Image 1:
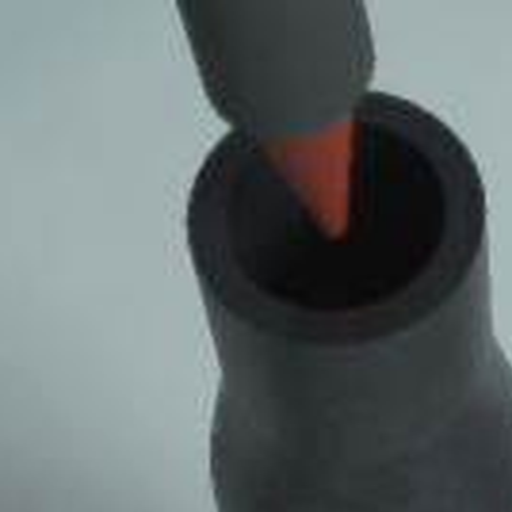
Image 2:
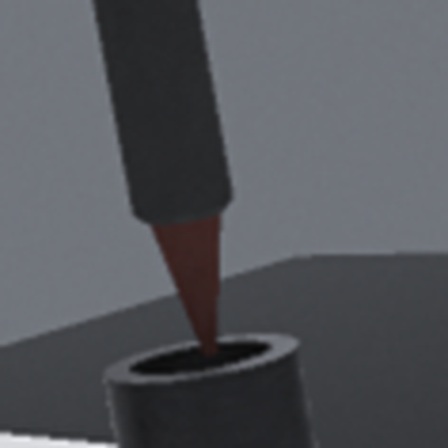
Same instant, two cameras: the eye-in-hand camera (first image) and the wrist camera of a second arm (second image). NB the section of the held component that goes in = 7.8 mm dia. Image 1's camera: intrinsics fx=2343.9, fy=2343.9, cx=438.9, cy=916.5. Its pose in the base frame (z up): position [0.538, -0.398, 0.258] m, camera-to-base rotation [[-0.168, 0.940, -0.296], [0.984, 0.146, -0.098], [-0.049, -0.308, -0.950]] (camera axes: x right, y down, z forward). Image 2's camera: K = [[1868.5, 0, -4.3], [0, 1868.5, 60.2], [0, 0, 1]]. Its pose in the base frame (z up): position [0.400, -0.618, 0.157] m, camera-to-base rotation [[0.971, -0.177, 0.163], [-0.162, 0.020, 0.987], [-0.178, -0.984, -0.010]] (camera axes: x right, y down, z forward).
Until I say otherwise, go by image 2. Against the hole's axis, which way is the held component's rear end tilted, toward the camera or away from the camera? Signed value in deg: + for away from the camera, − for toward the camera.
-5
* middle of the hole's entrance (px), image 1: [335, 214]
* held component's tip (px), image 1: [333, 226]
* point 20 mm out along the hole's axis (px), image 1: [305, 17]
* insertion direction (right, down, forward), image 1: [0.05, 0.31, 0.95]
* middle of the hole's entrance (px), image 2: [200, 357]
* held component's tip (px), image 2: [210, 353]
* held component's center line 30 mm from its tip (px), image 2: [158, 74]
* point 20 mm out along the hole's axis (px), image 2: [166, 170]
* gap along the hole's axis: 0.2 mm
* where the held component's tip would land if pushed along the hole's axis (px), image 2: [210, 355]
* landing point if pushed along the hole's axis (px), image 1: [333, 228]
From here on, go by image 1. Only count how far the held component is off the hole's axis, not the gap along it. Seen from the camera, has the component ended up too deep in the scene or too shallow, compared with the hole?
Too shallow
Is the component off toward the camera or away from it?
toward
